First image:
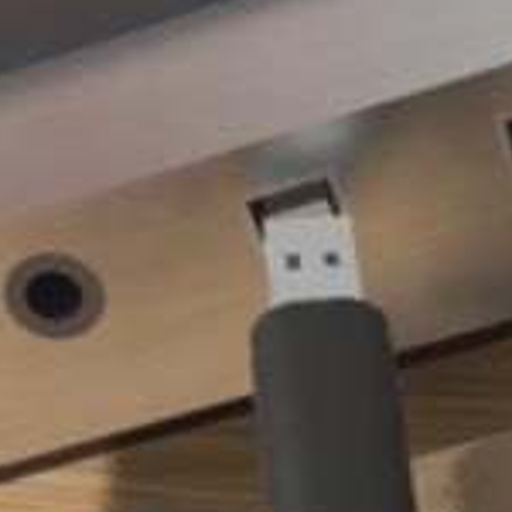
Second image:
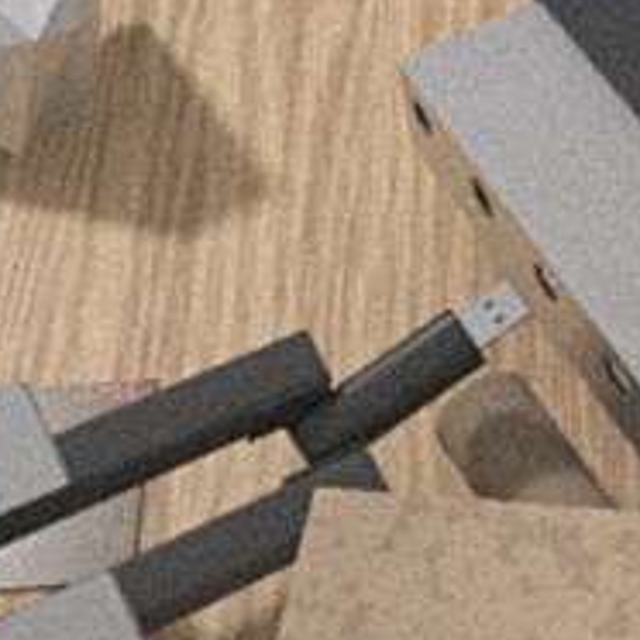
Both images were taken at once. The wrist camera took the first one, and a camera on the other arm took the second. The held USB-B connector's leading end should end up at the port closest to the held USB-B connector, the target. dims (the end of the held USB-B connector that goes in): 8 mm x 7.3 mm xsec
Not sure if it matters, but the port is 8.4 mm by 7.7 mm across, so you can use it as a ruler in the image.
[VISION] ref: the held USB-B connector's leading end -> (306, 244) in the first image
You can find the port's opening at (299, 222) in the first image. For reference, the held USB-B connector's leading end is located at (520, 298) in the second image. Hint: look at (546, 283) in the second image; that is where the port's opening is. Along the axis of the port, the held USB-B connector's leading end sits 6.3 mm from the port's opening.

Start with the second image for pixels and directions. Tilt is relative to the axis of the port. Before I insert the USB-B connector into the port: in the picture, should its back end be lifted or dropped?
Lifted

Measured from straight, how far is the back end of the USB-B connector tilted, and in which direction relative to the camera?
13°, away from the camera

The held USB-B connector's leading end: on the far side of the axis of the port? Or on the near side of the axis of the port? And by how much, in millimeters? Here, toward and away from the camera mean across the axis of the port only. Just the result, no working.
Near side, 1.5 mm

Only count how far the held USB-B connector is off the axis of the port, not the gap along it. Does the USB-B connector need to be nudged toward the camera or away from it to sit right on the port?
Away from it

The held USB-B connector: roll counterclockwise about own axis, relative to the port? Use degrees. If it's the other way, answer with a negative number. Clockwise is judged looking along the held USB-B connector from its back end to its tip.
-18

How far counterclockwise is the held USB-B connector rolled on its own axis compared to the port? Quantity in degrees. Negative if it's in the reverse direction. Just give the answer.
-18

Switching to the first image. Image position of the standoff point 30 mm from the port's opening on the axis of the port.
(301, 402)

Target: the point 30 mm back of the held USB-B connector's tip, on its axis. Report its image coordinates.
(339, 496)

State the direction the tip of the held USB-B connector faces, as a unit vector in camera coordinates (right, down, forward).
[-0.11, -0.83, 0.54]

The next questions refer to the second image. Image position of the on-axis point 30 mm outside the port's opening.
(409, 353)

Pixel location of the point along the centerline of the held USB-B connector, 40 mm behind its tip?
(347, 420)

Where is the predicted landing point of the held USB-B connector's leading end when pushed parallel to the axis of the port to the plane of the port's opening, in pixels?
(548, 284)

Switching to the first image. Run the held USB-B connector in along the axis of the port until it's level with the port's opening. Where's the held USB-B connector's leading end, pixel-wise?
(306, 209)

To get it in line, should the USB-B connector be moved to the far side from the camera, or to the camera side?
To the far side from the camera, 1.4 mm.
